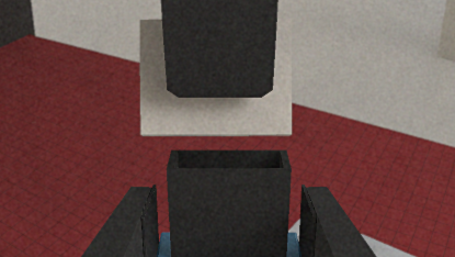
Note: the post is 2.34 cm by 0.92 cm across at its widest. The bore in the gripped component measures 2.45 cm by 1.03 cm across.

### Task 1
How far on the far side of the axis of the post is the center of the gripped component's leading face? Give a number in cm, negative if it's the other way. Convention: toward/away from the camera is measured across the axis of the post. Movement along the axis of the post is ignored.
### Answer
0.0
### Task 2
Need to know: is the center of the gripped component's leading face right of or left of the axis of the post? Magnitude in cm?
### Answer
0.2 cm left
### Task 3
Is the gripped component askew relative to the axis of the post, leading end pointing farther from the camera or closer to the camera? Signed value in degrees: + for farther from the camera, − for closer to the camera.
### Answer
-14
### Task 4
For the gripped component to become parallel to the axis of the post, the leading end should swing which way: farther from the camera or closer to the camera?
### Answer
Farther
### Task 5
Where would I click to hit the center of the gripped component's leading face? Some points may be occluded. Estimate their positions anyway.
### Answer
[216, 132]
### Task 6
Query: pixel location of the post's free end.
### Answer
[228, 159]
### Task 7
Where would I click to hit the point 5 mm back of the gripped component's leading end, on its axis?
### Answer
[216, 105]
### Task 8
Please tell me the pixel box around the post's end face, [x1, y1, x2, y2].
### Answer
[166, 149, 291, 168]
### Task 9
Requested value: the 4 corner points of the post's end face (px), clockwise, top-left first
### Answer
[171, 149], [286, 149], [291, 168], [166, 168]
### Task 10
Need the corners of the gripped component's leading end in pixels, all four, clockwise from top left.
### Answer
[141, 136], [151, 128], [284, 128], [291, 135]
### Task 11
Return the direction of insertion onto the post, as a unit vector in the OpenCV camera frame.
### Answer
[0.00, 0.95, 0.32]
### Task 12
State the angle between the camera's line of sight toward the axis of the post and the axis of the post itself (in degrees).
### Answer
66
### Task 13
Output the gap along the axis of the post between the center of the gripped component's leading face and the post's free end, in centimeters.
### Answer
0.6
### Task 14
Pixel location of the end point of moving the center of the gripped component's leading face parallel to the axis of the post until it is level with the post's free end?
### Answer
[217, 159]
